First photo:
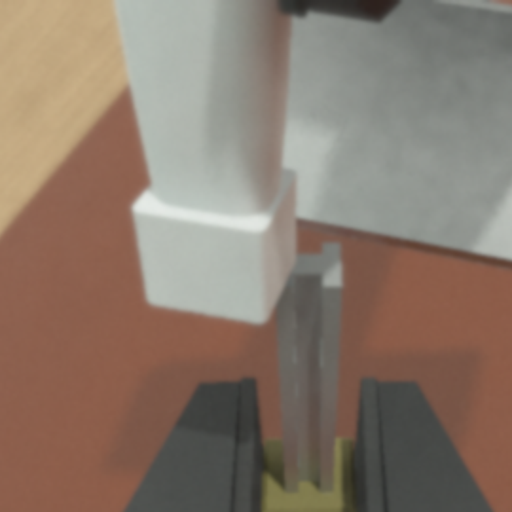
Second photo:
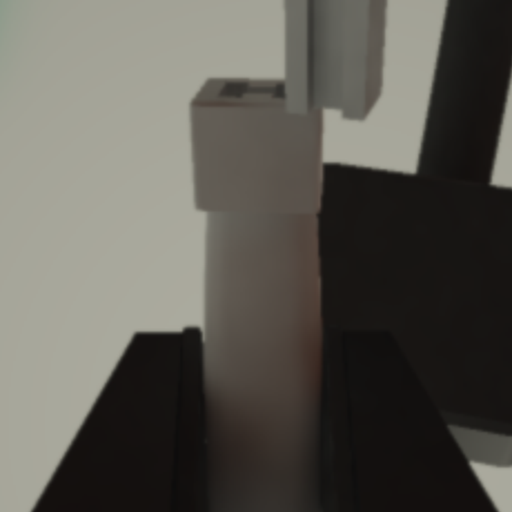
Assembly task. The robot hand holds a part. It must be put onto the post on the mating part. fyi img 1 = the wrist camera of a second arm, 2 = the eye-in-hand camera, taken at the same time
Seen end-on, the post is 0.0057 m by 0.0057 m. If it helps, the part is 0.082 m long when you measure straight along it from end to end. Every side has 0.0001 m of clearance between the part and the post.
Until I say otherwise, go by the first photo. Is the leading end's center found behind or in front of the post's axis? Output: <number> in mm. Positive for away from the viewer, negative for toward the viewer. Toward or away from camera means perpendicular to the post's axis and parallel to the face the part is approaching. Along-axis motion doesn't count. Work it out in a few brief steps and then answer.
The first photo: leading end at (224, 282), post at (308, 264)
The second photo: leading end at (260, 90), post at (334, 103)
Let g be the gap along the axis, d the offset away from the first photo's camera, and s the offset to the right in the first photo
s ≈ -7.1 mm
In the first photo it looks -1.5 mm out along the axis: 0.76 g + 0.65 d + 0.05 s = -1.5
In the second photo it looks -0.9 mm out along the axis: 0.94 g + 0.32 d + 0.11 s = -0.9
Solving: g = 0.8 mm, d = -2.7 mm
Answer: -2.7
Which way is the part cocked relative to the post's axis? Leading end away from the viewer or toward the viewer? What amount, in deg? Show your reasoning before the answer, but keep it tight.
If it were straight, the part would be seen about 49° from end-on
It's seen about 56° from end-on
Its tail end leans 56 - 49 = 7° away from the viewer, so its leading end points toward the viewer
Answer: toward, 7°
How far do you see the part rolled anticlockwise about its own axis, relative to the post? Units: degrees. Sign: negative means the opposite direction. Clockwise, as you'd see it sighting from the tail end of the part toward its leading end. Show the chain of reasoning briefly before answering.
Across its leading end, its midline runs from (167, 272) to (282, 292)
Matched to the post, that would run from (164, 280) to (284, 283)
So it's rolled about 14° clockwise
Answer: -14
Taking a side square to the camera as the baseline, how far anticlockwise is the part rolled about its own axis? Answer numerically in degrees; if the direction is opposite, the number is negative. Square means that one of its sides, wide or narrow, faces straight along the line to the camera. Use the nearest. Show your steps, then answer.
Across its leading end, its midline runs from (167, 272) to (282, 292)
Square to the camera, that would run from (163, 284) to (284, 280)
So it's rolled about 20° clockwise
Answer: -20
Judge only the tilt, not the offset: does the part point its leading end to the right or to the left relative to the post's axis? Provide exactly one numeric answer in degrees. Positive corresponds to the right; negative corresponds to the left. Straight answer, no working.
-2
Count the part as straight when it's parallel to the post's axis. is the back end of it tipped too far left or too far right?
right
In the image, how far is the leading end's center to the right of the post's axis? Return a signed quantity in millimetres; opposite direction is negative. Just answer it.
-7.1
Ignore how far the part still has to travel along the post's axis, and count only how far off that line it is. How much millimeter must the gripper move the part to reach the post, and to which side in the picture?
7.1 mm to the right
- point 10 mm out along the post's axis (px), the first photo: (307, 160)
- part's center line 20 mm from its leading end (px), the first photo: (206, 13)
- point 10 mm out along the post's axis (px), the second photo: (332, 228)
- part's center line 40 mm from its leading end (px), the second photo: (265, 502)
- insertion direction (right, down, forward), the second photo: [0.01, -0.77, -0.64]
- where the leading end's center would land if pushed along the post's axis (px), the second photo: (259, 79)
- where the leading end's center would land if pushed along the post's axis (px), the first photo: (225, 289)
